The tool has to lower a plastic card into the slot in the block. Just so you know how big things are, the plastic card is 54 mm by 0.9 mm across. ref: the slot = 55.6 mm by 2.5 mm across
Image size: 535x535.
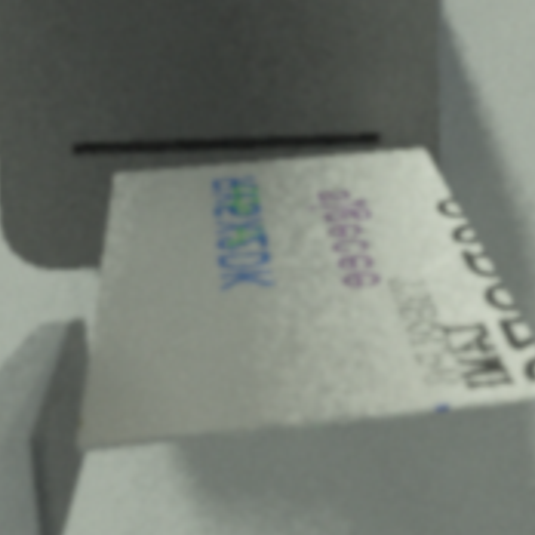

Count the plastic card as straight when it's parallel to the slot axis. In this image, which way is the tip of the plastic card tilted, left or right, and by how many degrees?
Left, 5 degrees
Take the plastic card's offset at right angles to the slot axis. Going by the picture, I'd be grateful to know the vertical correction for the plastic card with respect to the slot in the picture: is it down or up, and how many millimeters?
Up, 1.1 mm
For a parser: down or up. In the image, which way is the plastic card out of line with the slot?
down
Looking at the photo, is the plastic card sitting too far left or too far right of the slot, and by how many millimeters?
Too far right, 8.4 mm
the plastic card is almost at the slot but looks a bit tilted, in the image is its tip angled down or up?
its tip is angled up.
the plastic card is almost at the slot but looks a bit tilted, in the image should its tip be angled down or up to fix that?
its tip should be angled down.
